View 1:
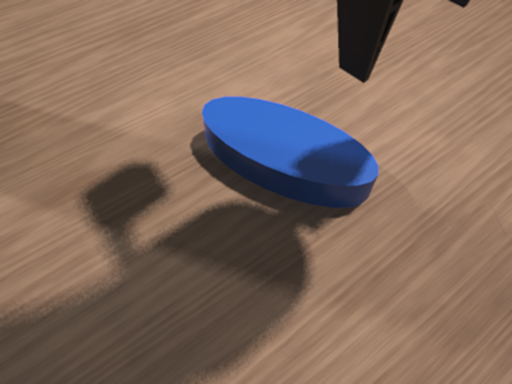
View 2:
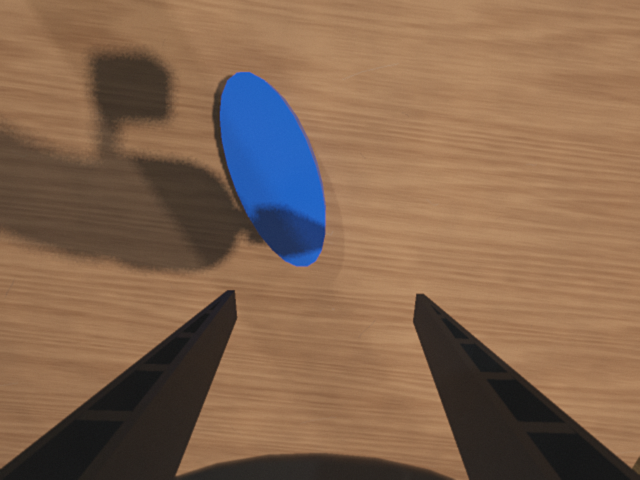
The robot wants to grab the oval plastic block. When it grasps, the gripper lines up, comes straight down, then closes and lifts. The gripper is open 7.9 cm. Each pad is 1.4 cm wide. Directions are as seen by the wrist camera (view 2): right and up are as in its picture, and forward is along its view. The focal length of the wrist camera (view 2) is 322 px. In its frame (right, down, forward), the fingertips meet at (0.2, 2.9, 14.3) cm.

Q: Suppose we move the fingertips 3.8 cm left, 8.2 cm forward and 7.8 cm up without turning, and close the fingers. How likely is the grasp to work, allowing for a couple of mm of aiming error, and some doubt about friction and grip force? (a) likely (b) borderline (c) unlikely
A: b

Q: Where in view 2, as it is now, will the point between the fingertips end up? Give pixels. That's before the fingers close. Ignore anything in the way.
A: (268, 170)

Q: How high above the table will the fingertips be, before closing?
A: 1.1 cm

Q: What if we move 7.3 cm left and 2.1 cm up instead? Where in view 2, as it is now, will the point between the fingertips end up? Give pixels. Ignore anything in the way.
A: (161, 259)

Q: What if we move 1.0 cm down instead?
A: (324, 327)
